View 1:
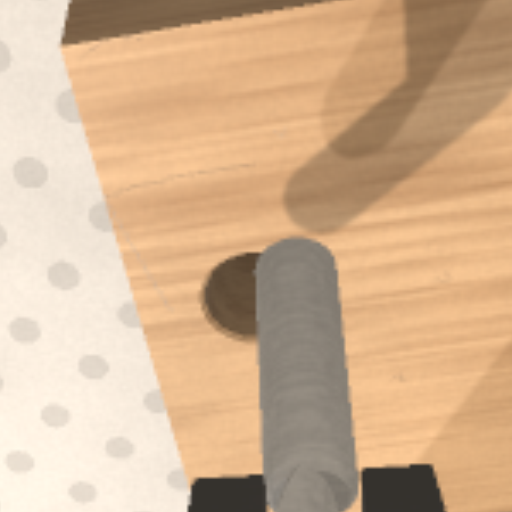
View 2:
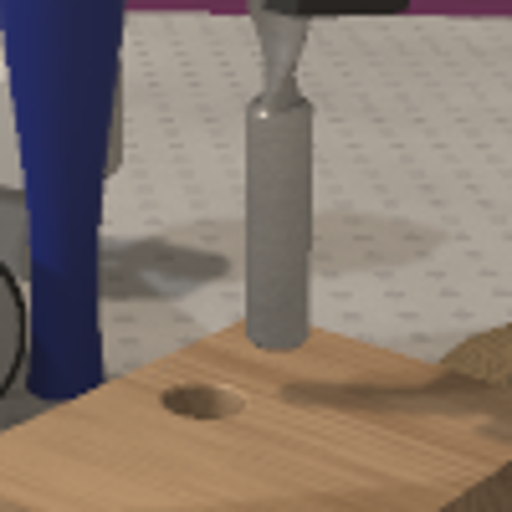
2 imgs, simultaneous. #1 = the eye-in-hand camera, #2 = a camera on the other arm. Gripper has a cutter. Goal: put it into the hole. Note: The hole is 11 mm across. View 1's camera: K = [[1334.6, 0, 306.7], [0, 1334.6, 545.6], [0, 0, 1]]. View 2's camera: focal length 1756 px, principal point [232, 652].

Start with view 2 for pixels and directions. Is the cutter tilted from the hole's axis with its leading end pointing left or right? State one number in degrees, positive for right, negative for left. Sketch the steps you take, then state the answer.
Leading end at [278, 340]
30 mm back along its center line: [279, 116]
If it were straight, that would be at [291, 112]
The difference has a component of 11.8 px left
At about 8.15 px/mm, that's 11.8 / 8.15 = 1.4 mm
Its back end leans asin(1.4 / 30) = 3° that way, so its leading end points right
Answer: 3
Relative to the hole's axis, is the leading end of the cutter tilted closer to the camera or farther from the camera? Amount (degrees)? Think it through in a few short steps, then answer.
If it were straight, the cutter would be seen about 68° from end-on
It's seen about 64° from end-on
Its back end leans 68 - 64 = 4° closer to the camera, so its leading end points farther from the camera
Answer: Farther, 4 deg
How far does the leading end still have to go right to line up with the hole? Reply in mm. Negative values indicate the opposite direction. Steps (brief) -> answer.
Leading end at [278, 340], hole at [204, 399]
Gap along the axis ≈ 7.5 mm
Pushed straight in, it lands at [274, 392]
Its miss has a component of 69.7 px right
Scale that way ≈ 7.47 px/mm
Offset = 69.7 / 7.47 = 9.3 mm
Answer: -9.3
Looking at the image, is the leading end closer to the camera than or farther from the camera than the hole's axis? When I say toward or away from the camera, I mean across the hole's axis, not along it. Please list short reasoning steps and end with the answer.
View 2: leading end at [278, 340], hole at [204, 399]
View 1: leading end at [295, 266], hole at [254, 298]
Let g be the gap along the axis, d the offset away from view 2's camera, and s the offset to the right in view 2
s ≈ 9.3 mm
In view 2 it looks 8.1 mm out along the axis: 0.91 g + 0.41 d - 0.01 s = 8.1
In view 1 it looks -3.2 mm out along the axis: 0.56 g - 0.59 d - 0.58 s = -3.2
Solving: g = 7.5 mm, d = 3.4 mm
Answer: Farther
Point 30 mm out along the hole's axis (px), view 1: [258, 480]
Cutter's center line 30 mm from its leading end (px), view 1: [310, 480]
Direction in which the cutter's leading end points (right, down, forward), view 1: [-0.05, -0.76, 0.65]
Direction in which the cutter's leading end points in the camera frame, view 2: [0.01, 0.81, 0.59]
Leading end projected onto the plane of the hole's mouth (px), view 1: [293, 226]
